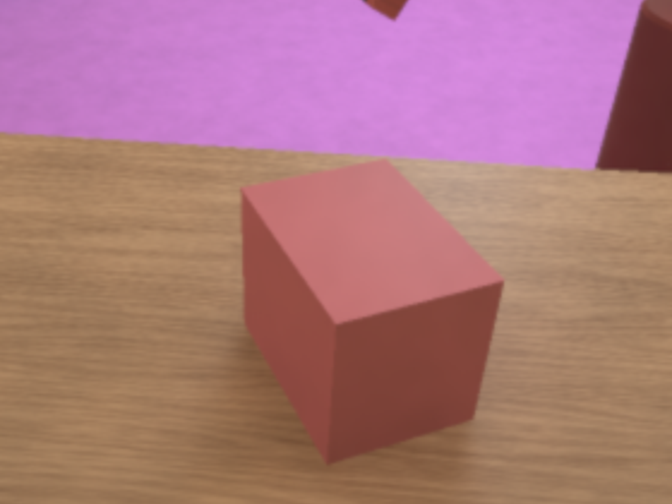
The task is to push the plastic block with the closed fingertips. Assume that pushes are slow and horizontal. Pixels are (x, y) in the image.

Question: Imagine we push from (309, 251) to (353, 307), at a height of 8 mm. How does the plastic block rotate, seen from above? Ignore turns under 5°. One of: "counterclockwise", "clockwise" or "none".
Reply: clockwise

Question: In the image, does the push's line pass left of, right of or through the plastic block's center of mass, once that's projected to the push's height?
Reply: Right of it

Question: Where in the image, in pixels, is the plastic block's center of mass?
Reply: (357, 304)

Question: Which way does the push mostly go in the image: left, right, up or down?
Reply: down
